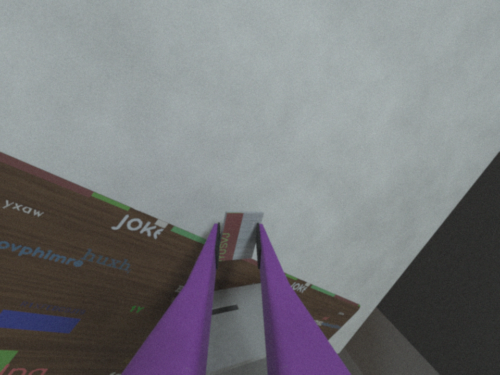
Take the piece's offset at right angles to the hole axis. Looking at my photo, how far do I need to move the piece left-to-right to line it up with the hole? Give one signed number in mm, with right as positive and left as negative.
+1.2 mm
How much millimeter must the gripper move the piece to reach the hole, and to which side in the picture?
1.2 mm to the right
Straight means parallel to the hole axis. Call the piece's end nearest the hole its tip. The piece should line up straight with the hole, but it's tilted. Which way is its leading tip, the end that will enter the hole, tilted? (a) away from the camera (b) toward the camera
b
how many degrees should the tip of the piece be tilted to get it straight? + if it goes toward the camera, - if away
-7°
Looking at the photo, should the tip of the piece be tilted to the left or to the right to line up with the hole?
To the left.
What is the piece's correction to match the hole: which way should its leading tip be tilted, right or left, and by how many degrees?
Left, 3 degrees
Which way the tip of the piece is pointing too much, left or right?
It points too much to the right.
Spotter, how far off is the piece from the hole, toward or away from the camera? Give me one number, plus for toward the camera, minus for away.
-1.7 mm
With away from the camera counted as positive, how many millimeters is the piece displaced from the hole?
1.7 mm
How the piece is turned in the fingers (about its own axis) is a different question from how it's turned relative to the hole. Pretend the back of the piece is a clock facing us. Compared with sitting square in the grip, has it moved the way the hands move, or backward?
It has moved backward, 24°.
